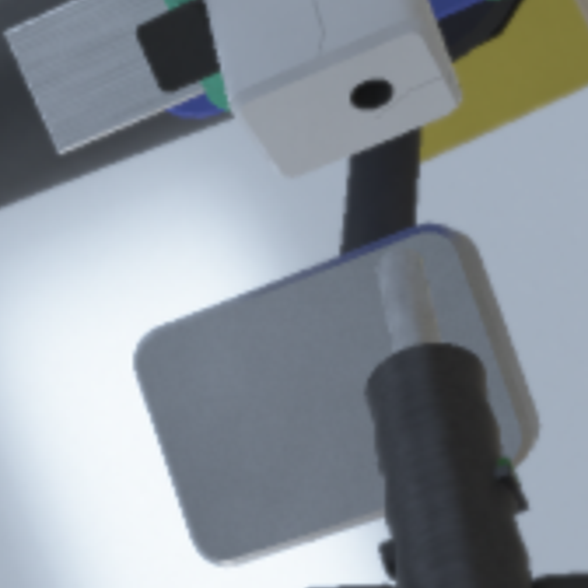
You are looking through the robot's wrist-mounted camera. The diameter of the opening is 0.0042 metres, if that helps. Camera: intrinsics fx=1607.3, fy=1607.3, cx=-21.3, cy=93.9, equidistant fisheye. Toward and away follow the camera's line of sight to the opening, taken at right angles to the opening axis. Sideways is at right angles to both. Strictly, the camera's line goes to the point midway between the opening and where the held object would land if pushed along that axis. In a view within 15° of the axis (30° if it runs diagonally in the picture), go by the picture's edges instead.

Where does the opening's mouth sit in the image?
[371, 94]
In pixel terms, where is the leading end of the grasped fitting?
[400, 265]
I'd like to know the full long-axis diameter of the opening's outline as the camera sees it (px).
46
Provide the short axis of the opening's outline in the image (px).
30
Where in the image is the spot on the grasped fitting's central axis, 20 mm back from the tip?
[438, 447]
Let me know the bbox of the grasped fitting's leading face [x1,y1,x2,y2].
[376, 247, 423, 282]
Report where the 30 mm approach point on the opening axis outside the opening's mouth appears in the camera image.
[453, 374]
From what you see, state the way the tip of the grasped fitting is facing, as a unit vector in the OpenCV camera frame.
[0.05, -0.58, 0.81]
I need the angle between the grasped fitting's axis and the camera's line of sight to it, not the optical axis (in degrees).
43
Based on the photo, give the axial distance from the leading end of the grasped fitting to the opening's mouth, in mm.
18.6
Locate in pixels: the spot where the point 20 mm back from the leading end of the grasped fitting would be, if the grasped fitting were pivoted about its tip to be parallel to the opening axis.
[456, 474]
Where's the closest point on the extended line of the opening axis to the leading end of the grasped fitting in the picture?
[420, 259]
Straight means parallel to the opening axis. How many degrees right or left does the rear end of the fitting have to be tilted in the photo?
2° right.
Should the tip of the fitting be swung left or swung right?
It should be swung left.
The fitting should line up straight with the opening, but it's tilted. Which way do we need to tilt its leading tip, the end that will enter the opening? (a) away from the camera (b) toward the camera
b
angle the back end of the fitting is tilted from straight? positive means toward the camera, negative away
+12°
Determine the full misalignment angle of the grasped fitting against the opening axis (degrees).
12
